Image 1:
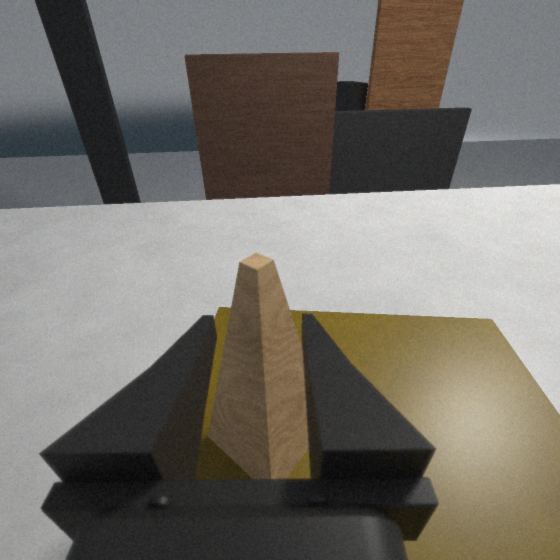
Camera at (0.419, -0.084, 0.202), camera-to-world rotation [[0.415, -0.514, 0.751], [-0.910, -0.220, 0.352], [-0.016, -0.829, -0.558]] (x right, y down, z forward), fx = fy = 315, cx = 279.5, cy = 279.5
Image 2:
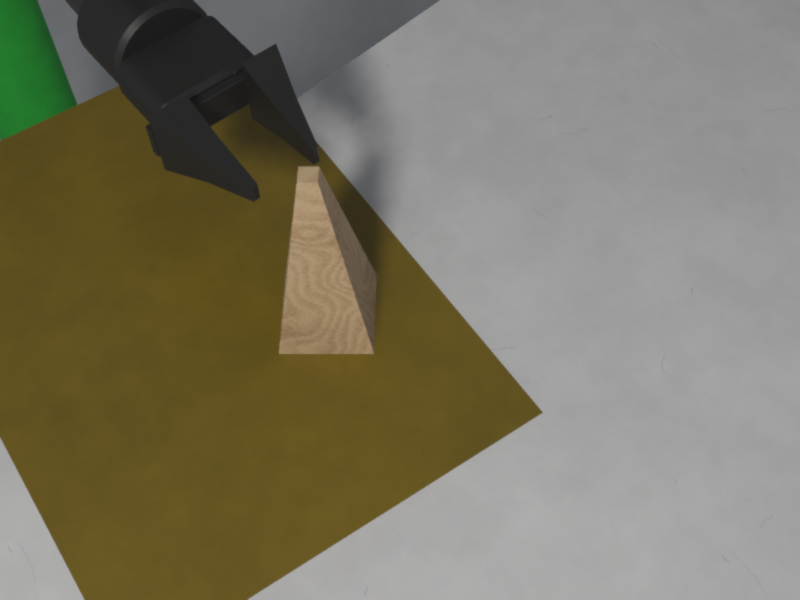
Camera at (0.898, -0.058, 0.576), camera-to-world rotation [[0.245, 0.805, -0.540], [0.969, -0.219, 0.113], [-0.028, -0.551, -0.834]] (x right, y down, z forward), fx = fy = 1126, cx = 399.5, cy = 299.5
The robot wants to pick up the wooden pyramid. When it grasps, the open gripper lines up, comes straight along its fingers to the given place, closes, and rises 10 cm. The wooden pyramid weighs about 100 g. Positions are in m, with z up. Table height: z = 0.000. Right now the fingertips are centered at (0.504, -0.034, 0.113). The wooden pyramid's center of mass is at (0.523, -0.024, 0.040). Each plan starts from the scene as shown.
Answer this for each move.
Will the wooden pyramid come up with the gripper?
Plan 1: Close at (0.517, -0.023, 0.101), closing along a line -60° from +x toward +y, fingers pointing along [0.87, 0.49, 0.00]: No
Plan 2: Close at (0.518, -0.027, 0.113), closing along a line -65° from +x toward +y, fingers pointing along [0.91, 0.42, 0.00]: No
